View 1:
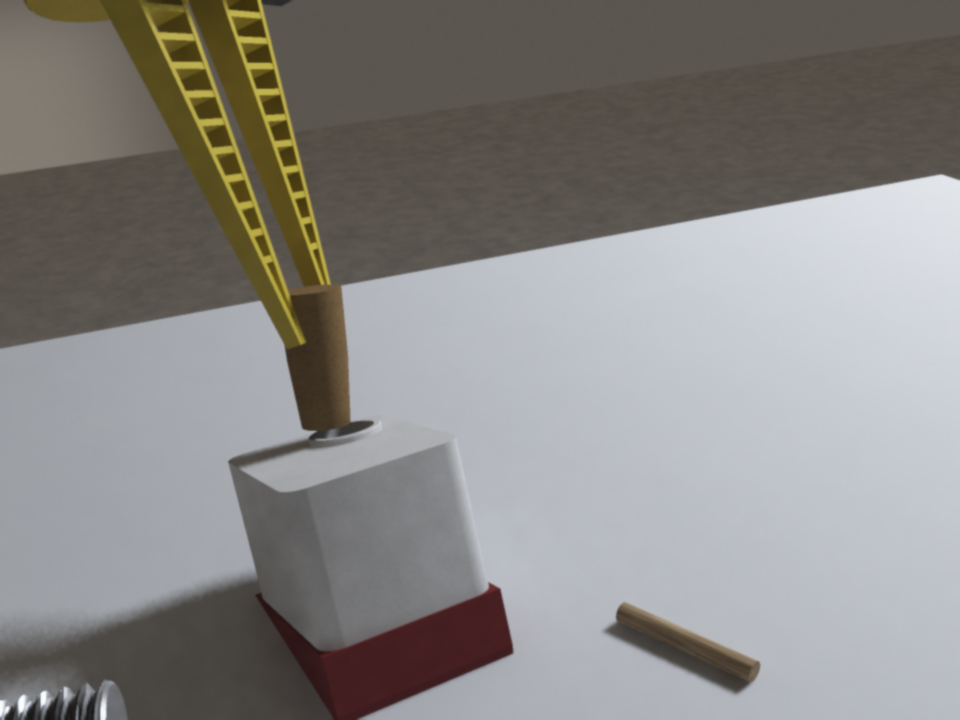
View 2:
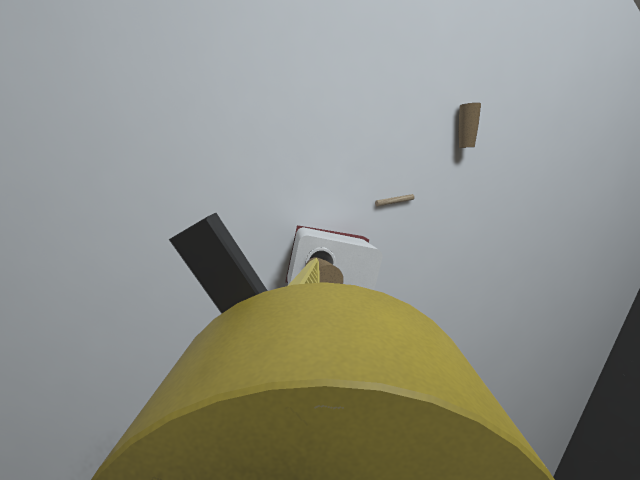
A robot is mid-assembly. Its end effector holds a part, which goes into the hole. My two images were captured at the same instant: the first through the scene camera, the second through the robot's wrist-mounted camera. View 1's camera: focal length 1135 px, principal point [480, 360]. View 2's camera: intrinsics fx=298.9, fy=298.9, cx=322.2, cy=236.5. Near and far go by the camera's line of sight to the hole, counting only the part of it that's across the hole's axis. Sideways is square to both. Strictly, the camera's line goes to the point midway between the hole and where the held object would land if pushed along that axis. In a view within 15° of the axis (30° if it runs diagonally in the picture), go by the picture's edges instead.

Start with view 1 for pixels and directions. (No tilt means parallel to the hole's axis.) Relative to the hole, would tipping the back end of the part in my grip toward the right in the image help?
No
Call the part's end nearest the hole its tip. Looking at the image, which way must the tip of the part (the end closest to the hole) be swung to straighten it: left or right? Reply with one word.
right
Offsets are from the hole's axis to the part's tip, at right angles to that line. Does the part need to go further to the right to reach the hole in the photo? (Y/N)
Y
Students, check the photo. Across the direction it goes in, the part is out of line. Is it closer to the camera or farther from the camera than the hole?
Farther
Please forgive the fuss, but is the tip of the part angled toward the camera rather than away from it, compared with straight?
No
